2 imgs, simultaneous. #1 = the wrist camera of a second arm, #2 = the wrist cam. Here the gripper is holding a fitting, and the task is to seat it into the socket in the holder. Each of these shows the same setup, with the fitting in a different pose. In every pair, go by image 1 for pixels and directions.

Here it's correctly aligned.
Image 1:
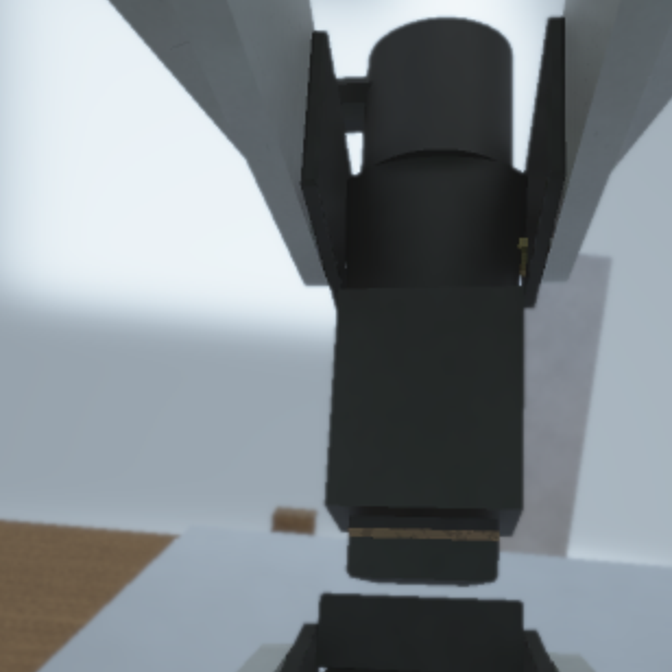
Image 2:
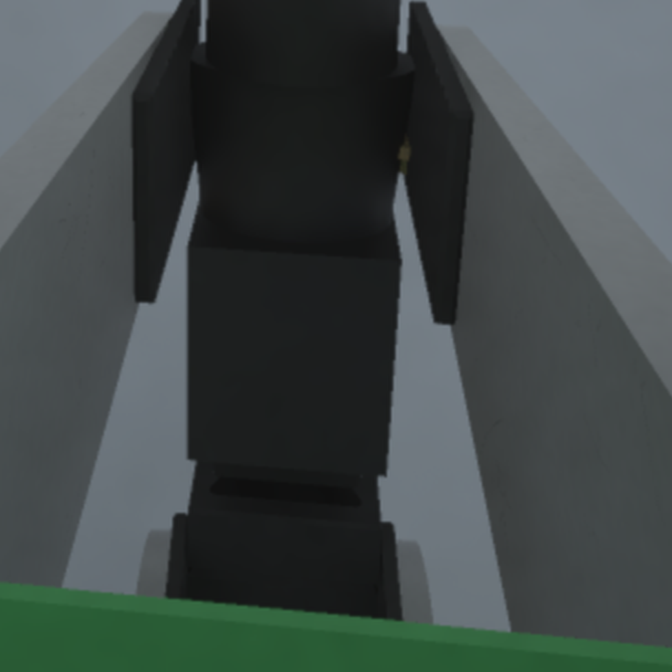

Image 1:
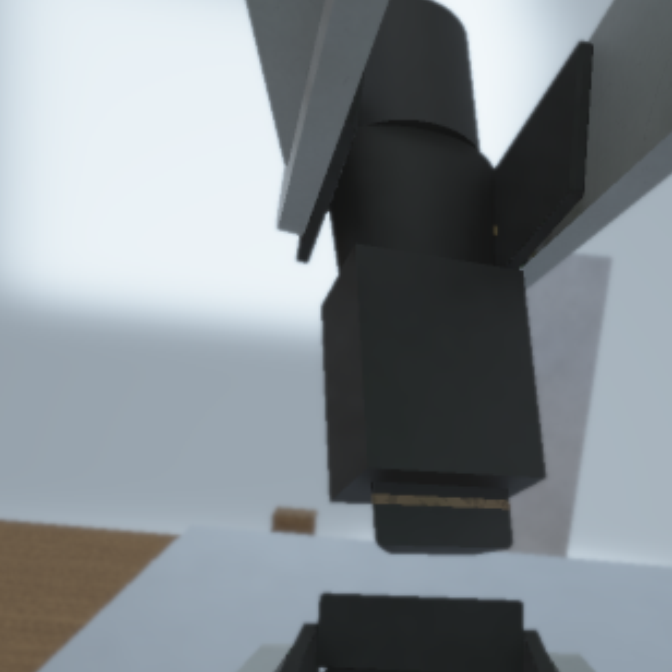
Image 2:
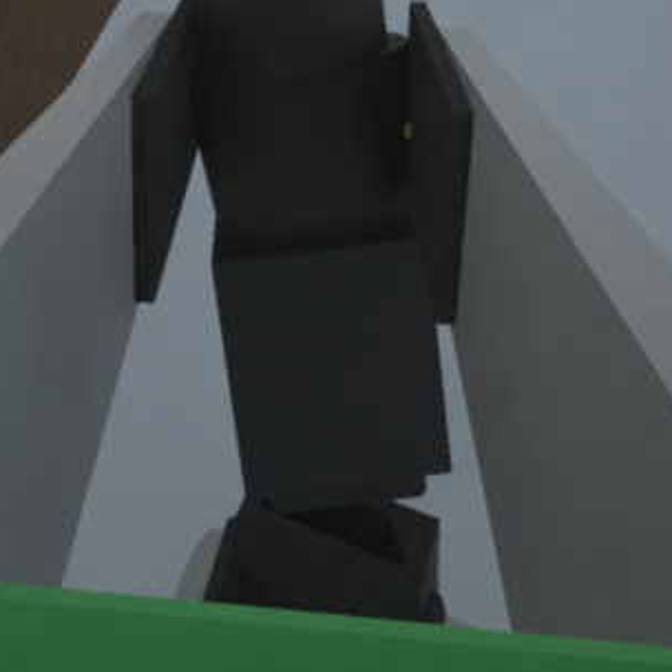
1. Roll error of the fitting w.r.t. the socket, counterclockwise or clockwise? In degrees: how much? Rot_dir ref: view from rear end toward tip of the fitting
Counterclockwise, 26°
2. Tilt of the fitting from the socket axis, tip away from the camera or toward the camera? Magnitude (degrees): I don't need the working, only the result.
0°
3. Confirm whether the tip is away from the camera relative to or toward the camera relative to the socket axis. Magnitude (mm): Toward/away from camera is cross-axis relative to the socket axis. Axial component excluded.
Toward, 1.1 mm
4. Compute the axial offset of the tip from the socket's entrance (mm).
6.2 mm

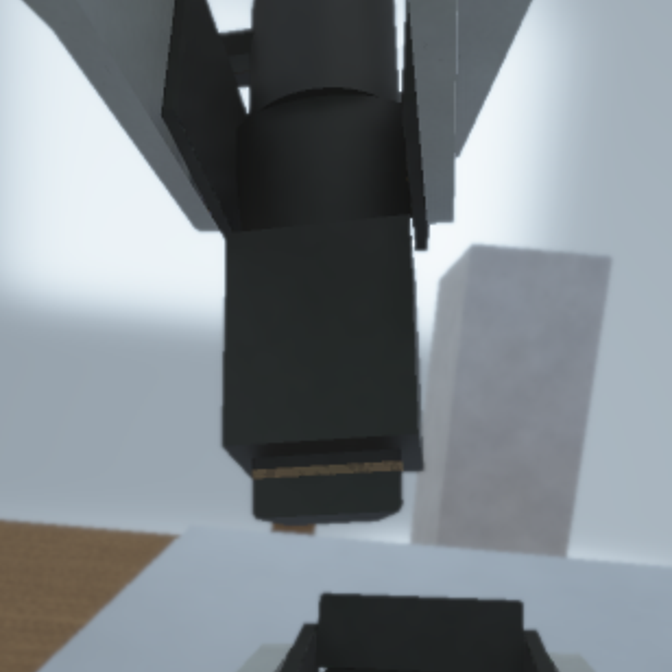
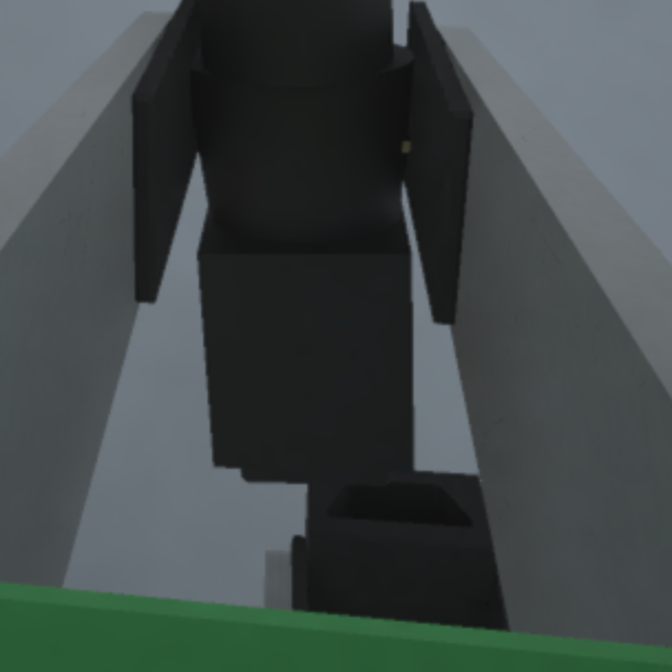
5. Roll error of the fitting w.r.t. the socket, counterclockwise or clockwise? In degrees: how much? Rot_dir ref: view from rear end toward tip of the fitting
Clockwise, 1°
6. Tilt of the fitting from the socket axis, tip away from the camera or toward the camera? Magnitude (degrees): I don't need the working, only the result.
Toward, 1°
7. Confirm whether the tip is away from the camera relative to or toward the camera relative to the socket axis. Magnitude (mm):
Toward, 2.8 mm
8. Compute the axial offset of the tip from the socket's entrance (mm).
9.2 mm

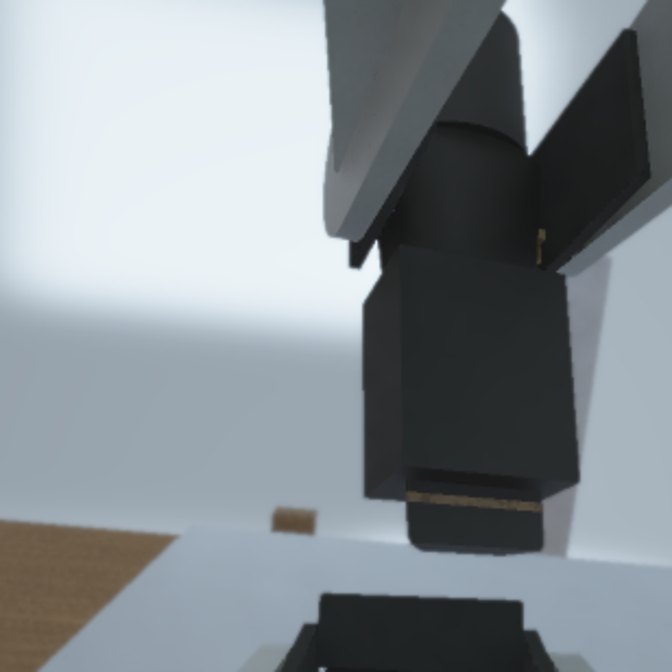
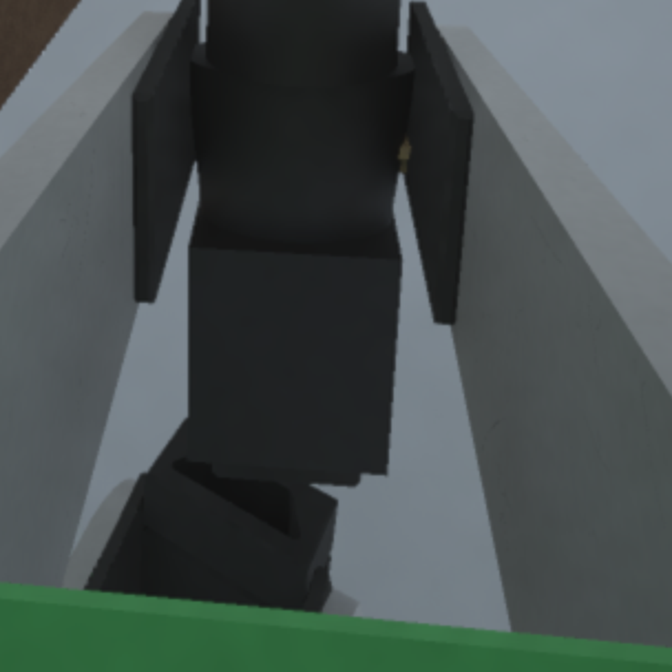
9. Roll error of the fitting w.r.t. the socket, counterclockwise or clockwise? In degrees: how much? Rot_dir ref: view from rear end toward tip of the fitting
Counterclockwise, 24°
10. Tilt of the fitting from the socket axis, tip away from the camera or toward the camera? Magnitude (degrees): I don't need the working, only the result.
0°
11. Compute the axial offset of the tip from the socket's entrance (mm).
6.7 mm

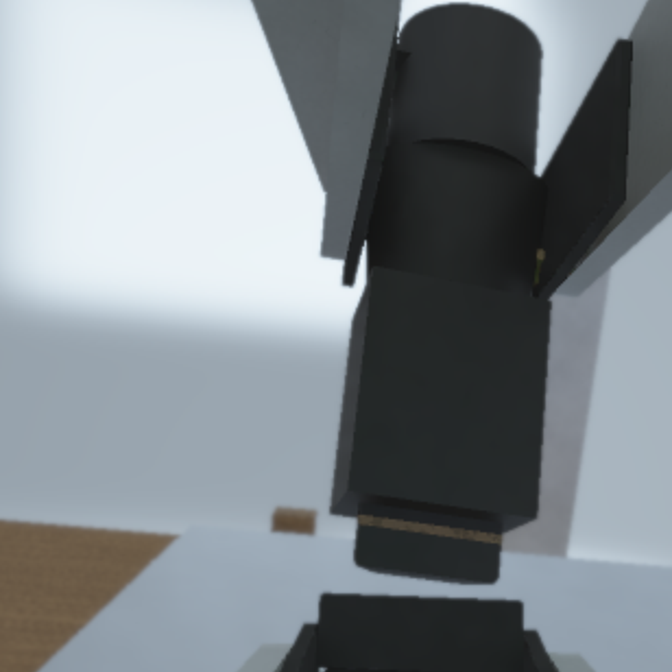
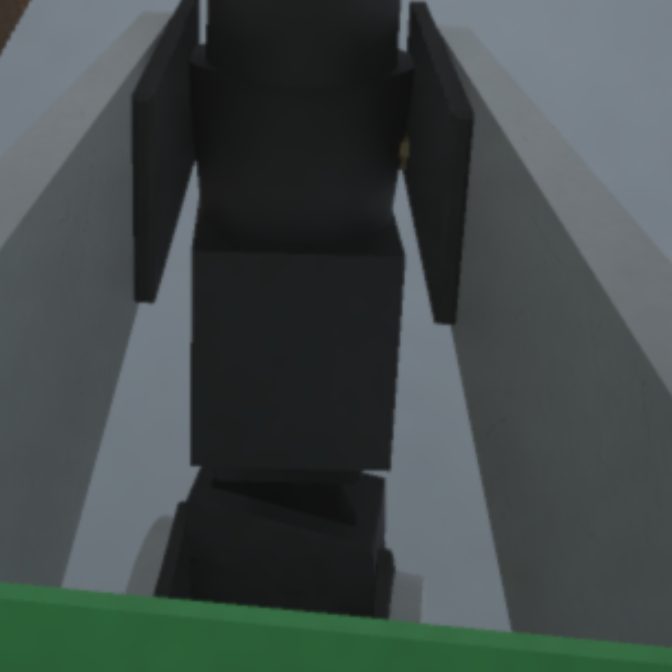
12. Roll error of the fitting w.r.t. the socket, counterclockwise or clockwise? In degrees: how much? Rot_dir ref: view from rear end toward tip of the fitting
Counterclockwise, 17°
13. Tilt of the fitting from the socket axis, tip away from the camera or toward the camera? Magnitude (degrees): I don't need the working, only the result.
Away, 1°
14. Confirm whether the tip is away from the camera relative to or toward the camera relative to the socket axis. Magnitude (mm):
Away, 0.2 mm
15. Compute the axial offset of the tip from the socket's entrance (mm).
3.1 mm
